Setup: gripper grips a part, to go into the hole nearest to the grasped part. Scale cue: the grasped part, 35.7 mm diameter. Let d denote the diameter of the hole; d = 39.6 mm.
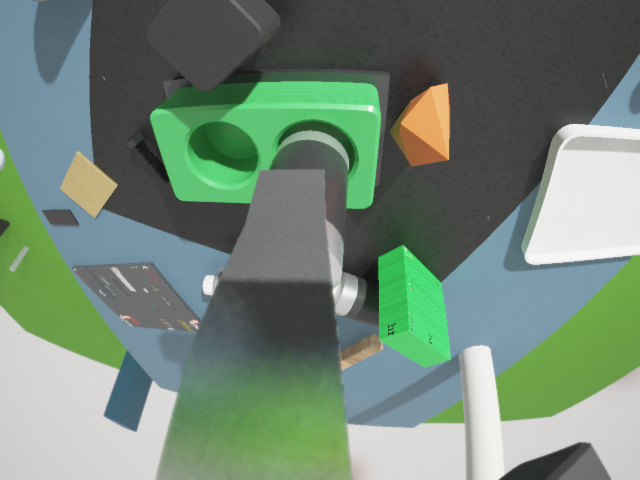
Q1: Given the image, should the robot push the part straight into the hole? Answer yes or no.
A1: Yes. It's lined up and straight, so push it straight in.
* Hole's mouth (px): (314, 158)
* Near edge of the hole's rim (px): (322, 124)
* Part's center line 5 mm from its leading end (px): (311, 166)
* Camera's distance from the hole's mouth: 16.7 cm
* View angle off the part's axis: 34°
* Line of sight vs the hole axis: 33°
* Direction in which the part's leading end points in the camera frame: [0.10, -0.71, 0.69]
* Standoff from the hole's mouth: 2.0 mm
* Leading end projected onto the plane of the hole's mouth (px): (313, 158)
